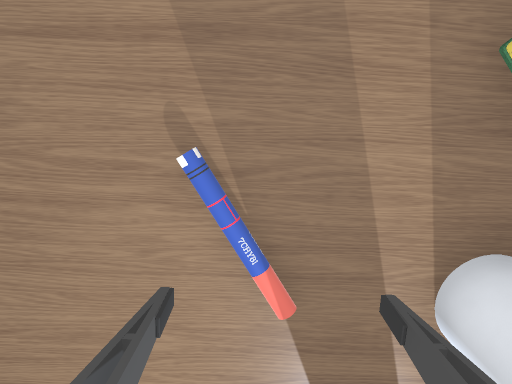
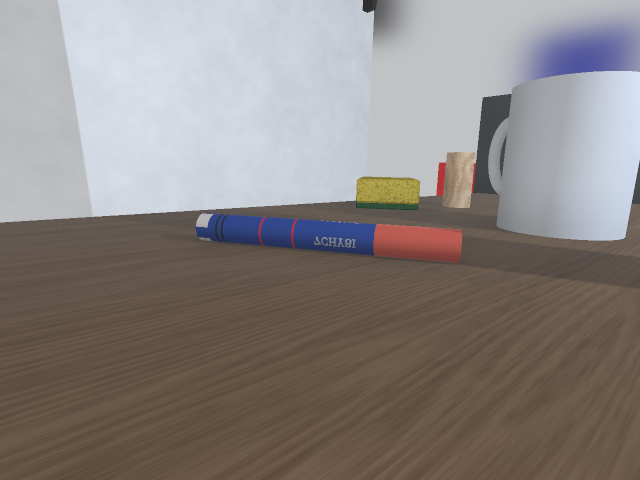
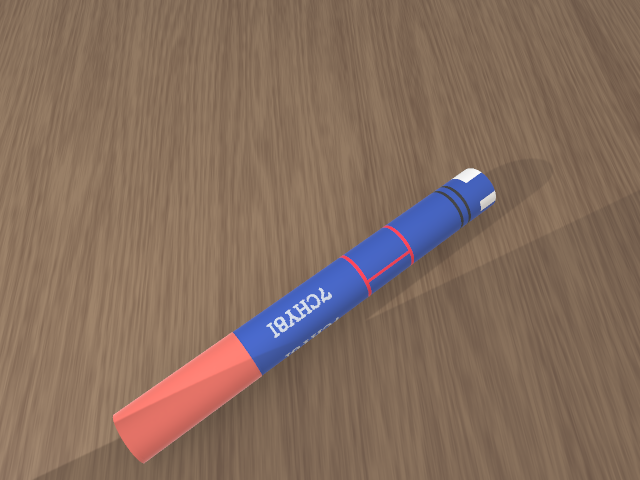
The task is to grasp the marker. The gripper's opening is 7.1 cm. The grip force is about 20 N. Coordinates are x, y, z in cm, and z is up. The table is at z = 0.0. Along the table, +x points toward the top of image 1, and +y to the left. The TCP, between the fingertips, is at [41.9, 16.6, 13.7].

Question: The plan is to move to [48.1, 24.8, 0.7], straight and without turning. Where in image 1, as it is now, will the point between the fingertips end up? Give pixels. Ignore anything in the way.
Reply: [144, 115]

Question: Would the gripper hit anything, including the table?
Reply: No

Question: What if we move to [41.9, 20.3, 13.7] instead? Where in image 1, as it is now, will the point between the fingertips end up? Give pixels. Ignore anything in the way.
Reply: [172, 299]

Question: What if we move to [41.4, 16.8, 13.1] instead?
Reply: [272, 303]

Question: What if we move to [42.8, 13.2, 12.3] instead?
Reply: [366, 257]

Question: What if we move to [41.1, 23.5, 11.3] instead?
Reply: [108, 286]

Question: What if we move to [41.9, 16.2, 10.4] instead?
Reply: [283, 260]

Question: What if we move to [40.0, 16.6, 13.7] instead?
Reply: [276, 348]

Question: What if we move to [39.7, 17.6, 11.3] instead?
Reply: [251, 317]

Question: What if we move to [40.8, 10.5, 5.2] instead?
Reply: [371, 241]
